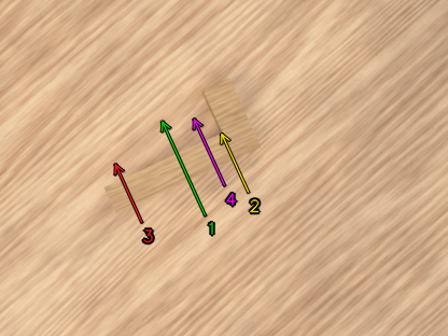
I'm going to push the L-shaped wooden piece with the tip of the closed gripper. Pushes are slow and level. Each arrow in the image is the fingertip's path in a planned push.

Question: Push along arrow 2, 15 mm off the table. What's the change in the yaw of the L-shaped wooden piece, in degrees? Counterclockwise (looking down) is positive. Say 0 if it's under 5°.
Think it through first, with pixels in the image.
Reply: The push goes from [248, 192] to [221, 134].
In the image, it goes mostly up.
The center of mass is at [192, 153].
The push's line passes right of the center of mass.
Pushing up, right of the center of mass, turns it counterclockwise.
Answer: 21
